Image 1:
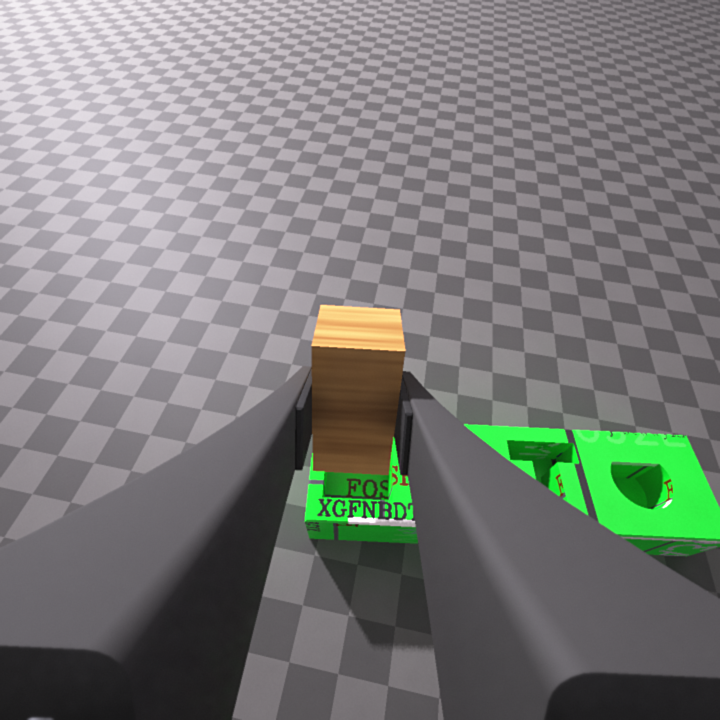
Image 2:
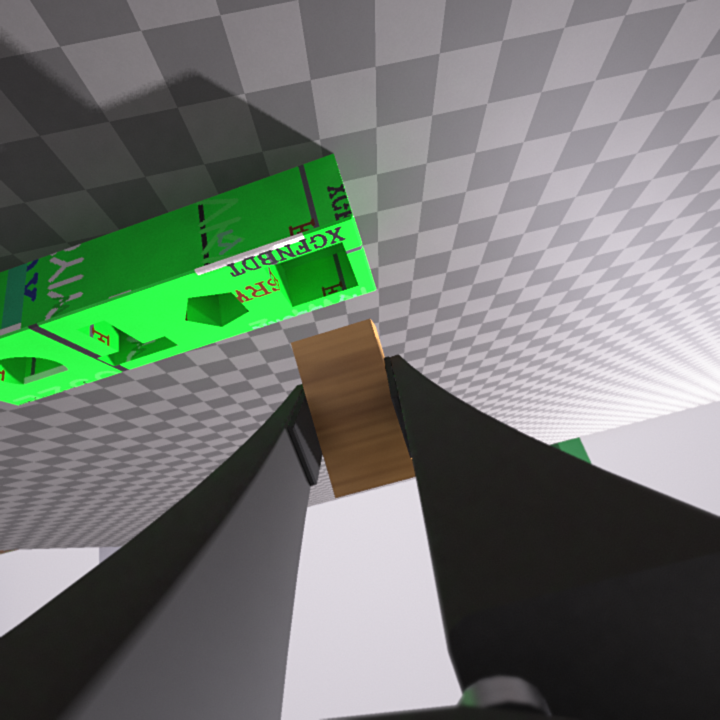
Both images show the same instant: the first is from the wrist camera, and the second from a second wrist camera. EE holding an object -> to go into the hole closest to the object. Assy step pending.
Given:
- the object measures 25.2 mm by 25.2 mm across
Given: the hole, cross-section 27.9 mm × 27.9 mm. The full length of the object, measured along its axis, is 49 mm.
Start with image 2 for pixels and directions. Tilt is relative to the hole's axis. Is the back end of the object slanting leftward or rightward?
It slants rightward.
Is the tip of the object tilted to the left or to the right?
The tip is tilted to the left.
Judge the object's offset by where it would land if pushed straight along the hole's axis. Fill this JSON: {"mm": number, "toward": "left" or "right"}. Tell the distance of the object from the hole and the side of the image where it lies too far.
{"mm": 2.6, "toward": "right"}
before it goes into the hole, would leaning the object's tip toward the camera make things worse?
yes
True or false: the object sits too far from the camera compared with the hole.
False
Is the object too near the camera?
Yes
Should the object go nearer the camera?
No
